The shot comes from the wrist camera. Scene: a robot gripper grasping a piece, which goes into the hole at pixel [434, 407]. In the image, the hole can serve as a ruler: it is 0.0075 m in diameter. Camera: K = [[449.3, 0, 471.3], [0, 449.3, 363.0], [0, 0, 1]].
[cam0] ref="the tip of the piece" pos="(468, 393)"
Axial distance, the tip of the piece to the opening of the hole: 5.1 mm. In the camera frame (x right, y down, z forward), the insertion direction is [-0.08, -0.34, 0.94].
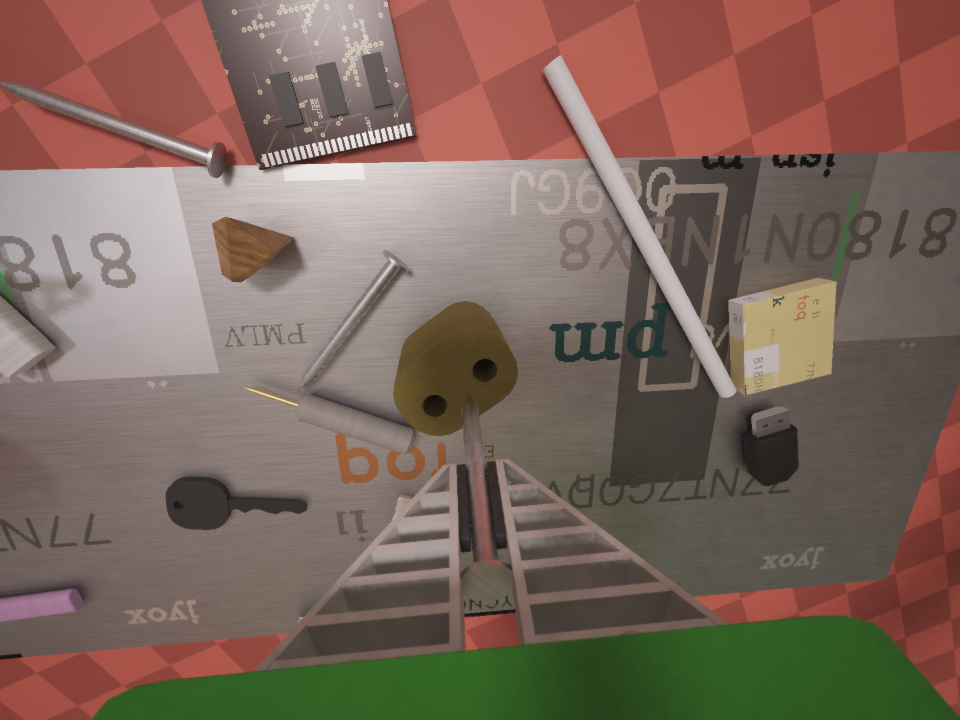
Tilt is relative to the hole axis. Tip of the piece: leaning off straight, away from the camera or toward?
Toward

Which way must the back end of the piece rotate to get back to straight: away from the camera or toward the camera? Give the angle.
Toward the camera, 11°

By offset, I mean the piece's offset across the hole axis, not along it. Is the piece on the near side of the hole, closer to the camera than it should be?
Yes

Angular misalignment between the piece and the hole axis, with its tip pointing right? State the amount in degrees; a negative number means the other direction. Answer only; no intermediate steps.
2

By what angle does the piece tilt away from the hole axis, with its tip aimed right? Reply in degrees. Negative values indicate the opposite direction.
2
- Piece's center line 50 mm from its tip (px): (483, 536)
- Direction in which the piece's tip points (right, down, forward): [-0.07, -0.51, 0.86]
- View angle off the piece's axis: 34°
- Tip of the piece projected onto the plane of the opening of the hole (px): (466, 387)
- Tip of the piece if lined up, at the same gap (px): (435, 414)
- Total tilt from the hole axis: 11°
